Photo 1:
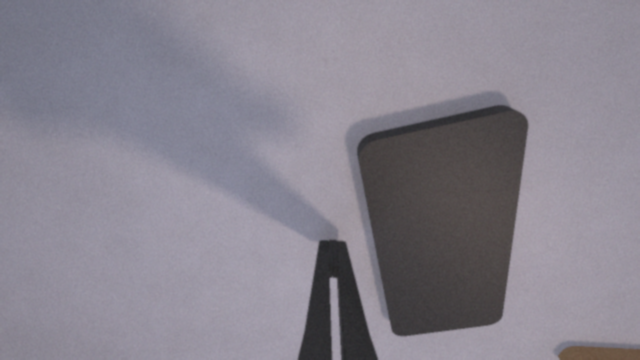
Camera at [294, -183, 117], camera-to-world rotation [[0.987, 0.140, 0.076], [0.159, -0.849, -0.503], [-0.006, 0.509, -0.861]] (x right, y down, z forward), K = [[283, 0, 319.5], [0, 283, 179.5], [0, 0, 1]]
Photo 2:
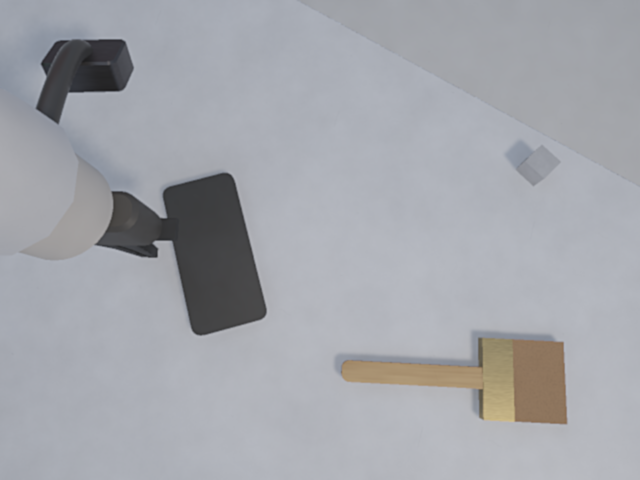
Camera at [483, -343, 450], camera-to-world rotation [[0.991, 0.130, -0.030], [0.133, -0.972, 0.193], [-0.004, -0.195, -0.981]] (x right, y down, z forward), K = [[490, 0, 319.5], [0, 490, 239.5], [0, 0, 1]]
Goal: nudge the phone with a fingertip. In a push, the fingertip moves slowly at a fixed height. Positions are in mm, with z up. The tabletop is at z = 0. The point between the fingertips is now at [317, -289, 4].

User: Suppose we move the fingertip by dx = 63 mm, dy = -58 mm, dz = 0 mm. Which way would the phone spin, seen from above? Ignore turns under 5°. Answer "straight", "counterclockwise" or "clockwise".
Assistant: counterclockwise

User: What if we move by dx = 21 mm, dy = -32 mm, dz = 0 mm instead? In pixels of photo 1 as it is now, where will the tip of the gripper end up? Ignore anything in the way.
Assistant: [357, 289]

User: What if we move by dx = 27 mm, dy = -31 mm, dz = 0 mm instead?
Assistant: [367, 288]
